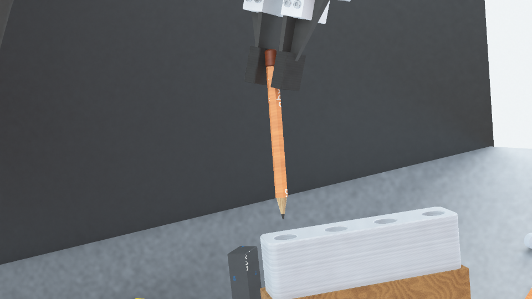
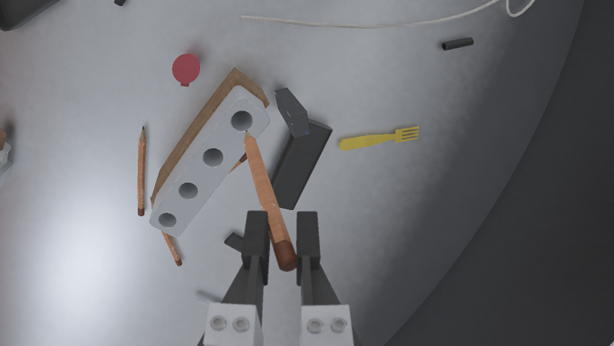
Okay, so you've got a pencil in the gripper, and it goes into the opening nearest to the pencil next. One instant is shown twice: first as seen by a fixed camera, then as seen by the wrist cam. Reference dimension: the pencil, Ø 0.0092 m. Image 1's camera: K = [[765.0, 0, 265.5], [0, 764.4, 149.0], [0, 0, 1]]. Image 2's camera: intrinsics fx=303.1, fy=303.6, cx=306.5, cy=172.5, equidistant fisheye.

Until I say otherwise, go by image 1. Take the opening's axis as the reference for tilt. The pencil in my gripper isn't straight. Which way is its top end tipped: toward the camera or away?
Away from the camera.
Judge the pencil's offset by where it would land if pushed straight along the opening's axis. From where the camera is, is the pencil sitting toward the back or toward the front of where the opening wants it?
back
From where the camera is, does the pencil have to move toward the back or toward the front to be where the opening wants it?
front
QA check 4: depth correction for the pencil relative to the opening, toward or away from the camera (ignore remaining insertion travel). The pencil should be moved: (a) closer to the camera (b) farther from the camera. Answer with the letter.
a
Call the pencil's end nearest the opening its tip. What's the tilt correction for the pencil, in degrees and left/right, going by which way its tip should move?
2° right
